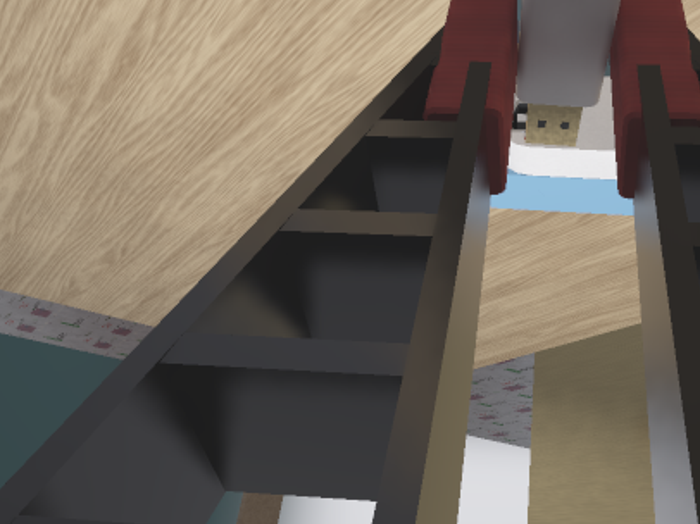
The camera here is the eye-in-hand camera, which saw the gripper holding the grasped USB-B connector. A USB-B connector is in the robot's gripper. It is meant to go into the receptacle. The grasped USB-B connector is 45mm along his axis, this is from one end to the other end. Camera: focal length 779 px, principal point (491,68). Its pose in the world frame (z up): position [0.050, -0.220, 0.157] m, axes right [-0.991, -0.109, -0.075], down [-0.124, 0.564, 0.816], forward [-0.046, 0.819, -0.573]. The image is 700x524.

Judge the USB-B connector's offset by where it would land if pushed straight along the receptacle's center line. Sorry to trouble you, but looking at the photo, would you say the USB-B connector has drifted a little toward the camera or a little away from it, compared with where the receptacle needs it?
toward
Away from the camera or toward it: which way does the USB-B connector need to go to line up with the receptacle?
away
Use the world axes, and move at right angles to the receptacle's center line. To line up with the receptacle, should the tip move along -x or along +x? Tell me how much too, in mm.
4.9 mm +x
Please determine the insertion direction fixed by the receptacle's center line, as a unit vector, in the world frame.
[-0.14, 0.99, 0.00]
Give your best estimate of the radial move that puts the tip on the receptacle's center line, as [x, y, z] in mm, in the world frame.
[4.9, 0.7, -41.5]
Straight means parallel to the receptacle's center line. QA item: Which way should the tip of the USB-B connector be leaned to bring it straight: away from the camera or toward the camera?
The tip should be leaned 5.0° away from the camera.
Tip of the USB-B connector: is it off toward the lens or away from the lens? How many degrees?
Toward the lens, 5.0°
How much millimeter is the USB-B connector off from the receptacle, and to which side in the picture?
4.2 mm to the right
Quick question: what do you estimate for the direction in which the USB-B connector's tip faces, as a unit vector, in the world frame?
[-0.09, 0.99, 0.09]
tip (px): (550,127)
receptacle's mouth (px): (529,116)
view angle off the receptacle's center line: 31.7 deg
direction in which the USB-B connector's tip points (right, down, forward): [-0.03, 0.64, 0.77]
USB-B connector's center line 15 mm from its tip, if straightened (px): (553,74)
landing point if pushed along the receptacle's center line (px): (542,271)
